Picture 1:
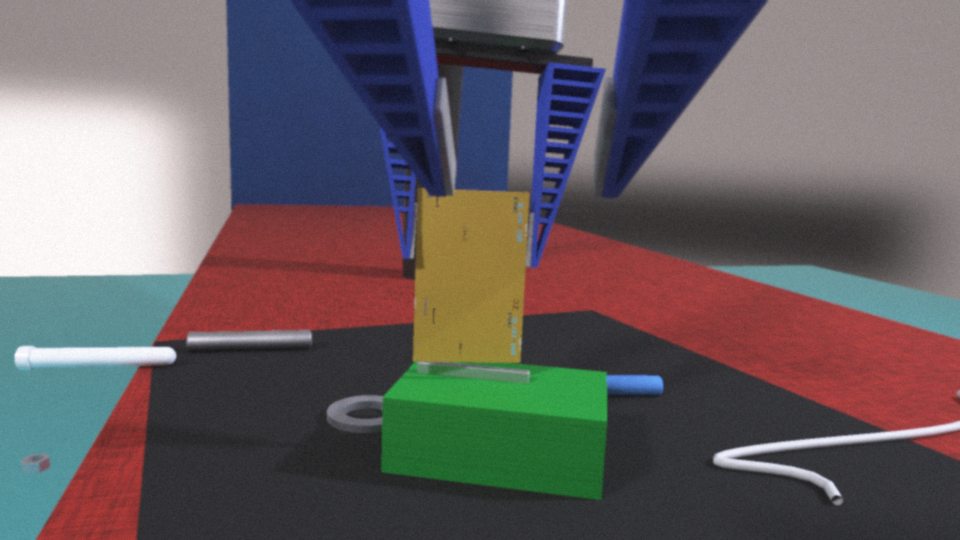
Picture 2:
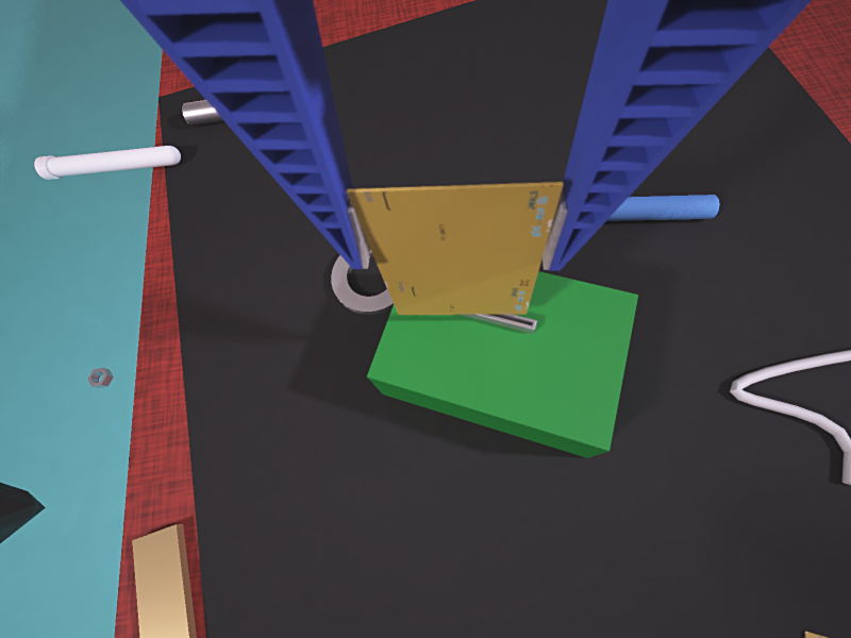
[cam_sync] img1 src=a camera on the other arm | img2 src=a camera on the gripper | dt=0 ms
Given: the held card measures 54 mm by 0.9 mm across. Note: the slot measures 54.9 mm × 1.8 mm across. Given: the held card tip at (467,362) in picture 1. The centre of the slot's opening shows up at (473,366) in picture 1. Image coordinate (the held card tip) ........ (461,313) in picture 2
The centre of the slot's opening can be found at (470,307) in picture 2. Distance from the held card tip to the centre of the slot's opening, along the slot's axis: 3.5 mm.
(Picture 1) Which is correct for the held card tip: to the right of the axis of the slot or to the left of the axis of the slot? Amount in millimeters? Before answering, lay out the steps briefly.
Tip at (467,362), slot at (473,366)
Gap along the axis ≈ 3.5 mm
Pushed straight in, it lands at (466,368)
Its miss has a component of 6.2 px to the left
Scale that way ≈ 1.97 px/mm
Offset = 6.2 / 1.97 = 3.1 mm
Final answer: 3.1 mm left
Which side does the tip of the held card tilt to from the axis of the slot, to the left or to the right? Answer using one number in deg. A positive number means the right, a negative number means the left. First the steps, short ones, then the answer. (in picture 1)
Tip at (467,362)
50 mm back along its center line: (471,264)
If it were straight, that would be at (470,264)
The difference has a component of 0.3 px to the right
At about 2.04 px/mm, that's 0.3 / 2.04 = 0.1 mm
Its tail end leans asin(0.1 / 50) = 0° that way
Final answer: 0
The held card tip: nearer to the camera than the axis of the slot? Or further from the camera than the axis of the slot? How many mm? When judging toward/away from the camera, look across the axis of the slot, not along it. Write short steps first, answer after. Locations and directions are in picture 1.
Picture 1: tip at (467,362), slot at (473,366)
Picture 2: tip at (461,313), slot at (470,307)
Let g be the gap along the axis, d the offset away from picture 1's camera, and s the offset to the right in picture 1
s ≈ -3.2 mm
In picture 1 it looks 1.9 mm out along the axis: 0.95 g + 0.31 d = 1.9
In picture 2 it looks -2.3 mm out along the axis: 0.38 g + 0.92 d - 0.12 s = -2.3
Solving: g = 3.4 mm, d = -4.3 mm
Final answer: 4.3 mm nearer
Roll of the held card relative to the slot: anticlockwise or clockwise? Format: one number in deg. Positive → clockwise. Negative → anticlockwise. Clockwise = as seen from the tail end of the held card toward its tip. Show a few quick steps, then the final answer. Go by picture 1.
Across its tip, its midline runs from (415,361) to (517,362)
Matched to the slot, that would run from (417,357) to (517,367)
So it's rolled about 16° anticlockwise
Final answer: -16
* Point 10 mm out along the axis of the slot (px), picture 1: (473,347)
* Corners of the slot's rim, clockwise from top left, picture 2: (412,290), (532,321), (530,325), (411,294)
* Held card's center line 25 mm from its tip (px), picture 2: (459,288)
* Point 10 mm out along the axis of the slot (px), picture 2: (469,298)
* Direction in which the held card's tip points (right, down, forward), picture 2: [0.10, 0.36, 0.93]
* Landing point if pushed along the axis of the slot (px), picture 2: (461,316)
